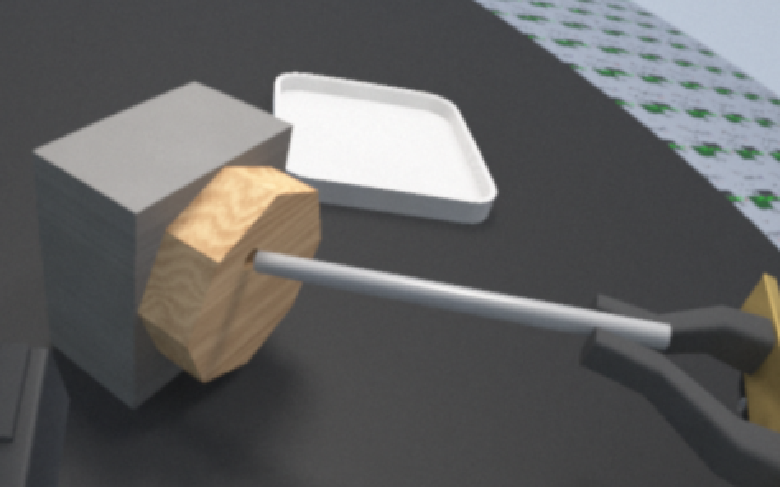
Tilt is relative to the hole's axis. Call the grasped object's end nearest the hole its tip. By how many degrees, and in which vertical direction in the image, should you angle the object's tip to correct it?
18° up
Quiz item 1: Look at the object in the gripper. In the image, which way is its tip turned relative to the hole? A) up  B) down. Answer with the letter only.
B
